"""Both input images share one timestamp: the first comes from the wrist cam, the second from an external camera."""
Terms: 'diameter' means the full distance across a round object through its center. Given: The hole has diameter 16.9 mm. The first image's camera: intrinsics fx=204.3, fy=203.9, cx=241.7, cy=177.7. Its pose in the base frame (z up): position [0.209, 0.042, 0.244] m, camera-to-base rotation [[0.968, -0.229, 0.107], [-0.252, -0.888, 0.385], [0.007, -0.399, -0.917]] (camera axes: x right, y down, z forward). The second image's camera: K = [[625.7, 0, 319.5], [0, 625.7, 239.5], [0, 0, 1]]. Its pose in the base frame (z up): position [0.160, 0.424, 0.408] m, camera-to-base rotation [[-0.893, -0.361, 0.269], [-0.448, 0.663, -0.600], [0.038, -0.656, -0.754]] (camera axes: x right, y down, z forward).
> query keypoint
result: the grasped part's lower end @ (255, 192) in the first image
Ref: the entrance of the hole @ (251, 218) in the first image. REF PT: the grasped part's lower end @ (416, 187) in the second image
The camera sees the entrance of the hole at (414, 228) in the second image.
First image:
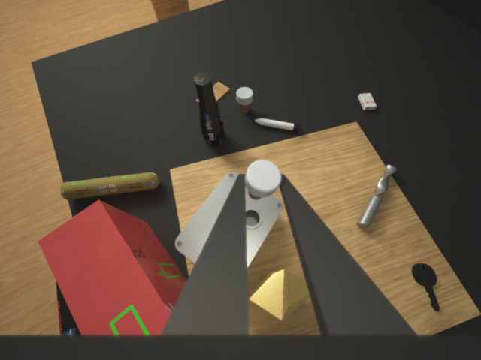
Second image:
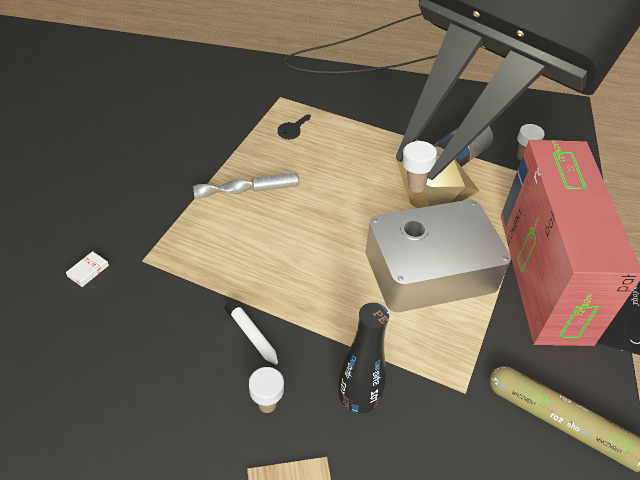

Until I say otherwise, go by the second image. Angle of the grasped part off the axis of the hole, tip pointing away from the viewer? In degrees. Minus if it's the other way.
-2

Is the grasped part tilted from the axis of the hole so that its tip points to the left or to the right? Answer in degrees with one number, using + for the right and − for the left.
+6

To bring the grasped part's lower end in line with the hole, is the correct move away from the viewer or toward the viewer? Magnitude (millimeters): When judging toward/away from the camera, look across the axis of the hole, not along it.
away, 7.4 mm

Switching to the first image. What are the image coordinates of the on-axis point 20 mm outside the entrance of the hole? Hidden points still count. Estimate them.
(252, 213)

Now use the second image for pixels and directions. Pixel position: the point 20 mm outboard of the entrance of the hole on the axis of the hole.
(418, 211)

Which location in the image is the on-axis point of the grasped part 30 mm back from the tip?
(419, 154)

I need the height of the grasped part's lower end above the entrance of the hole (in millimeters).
52.1 mm

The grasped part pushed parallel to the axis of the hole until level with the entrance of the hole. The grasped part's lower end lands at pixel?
(406, 234)

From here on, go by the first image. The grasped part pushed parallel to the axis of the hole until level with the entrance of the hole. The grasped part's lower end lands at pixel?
(252, 209)

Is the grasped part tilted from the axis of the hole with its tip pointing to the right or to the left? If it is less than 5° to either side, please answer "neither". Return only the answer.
left

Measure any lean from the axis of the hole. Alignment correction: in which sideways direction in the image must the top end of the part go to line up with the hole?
Left
